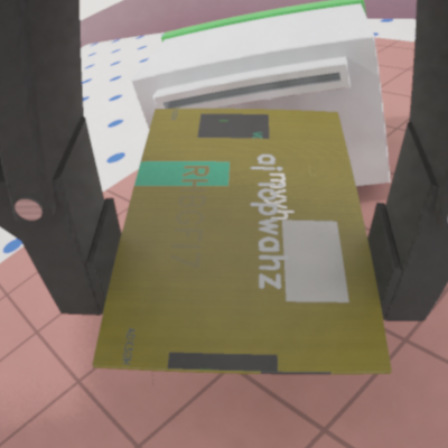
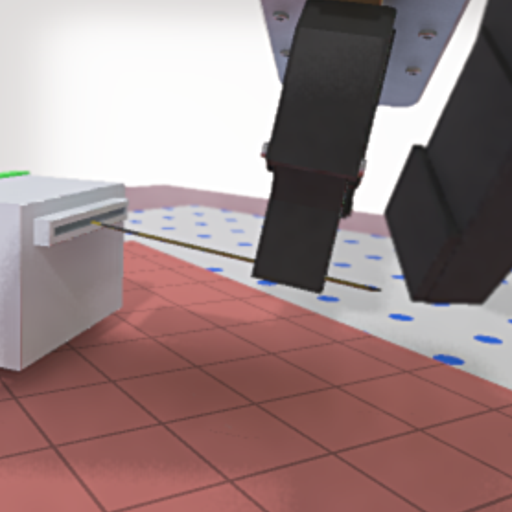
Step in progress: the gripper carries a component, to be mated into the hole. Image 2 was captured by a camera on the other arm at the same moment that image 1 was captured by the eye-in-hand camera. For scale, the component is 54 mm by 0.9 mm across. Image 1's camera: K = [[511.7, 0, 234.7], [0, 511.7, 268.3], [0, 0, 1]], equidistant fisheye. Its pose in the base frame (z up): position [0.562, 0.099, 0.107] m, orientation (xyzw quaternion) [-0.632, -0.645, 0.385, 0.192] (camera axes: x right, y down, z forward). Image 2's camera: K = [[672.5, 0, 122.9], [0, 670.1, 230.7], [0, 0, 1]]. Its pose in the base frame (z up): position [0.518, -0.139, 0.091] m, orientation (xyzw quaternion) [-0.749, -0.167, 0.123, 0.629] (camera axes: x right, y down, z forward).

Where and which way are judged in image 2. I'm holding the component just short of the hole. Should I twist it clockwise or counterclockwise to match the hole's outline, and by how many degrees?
Counterclockwise, 14 degrees.
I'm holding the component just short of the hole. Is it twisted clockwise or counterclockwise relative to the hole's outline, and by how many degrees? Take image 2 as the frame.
Clockwise, 14 degrees.
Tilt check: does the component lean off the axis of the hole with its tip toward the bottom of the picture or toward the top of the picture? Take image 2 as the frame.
up
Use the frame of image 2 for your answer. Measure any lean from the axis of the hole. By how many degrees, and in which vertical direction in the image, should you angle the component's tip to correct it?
7° down
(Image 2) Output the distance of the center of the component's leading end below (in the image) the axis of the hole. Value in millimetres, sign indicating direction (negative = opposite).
+2.4
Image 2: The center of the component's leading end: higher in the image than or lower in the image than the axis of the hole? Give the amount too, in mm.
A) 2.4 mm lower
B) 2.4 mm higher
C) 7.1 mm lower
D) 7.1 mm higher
A
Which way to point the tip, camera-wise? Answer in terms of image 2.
Away from the camera.
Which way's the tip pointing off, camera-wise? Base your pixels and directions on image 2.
Toward the camera.
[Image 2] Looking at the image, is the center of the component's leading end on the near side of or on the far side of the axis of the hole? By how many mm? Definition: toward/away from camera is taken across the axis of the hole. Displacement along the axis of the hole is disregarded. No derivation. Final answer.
0.1 mm to the far side
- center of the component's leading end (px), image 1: [246, 109]
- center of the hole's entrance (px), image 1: [249, 90]
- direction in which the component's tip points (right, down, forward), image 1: [0.03, -0.75, 0.66]
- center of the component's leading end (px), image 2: [117, 229]
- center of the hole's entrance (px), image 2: [94, 219]
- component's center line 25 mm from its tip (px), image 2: [186, 245]
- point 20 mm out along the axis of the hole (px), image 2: [146, 225]
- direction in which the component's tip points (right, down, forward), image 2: [-0.93, -0.22, 0.30]
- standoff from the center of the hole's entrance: 9.1 mm
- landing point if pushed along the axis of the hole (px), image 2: [93, 226]
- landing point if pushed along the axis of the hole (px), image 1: [249, 97]
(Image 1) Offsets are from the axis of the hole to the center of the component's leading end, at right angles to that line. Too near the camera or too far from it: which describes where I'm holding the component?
Too far from it.
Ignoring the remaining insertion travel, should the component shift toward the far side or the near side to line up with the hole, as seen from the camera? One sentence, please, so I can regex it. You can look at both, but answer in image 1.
It should shift toward the near side.
